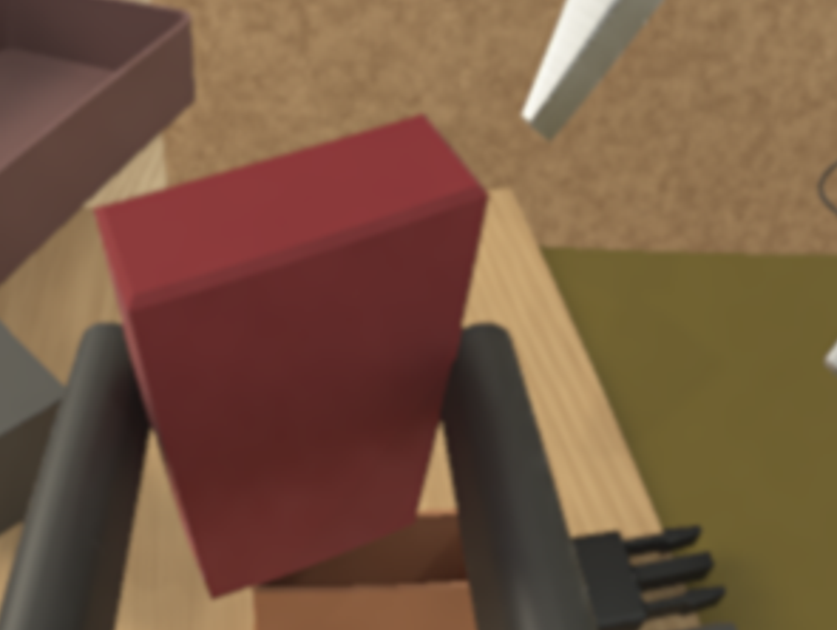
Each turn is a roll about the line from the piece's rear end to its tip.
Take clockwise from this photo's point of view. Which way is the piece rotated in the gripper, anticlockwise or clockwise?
anticlockwise

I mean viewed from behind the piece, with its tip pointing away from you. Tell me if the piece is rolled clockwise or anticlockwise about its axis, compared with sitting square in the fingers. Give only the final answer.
anticlockwise

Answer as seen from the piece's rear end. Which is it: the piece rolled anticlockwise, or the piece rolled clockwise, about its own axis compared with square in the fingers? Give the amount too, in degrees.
anticlockwise, 23 degrees
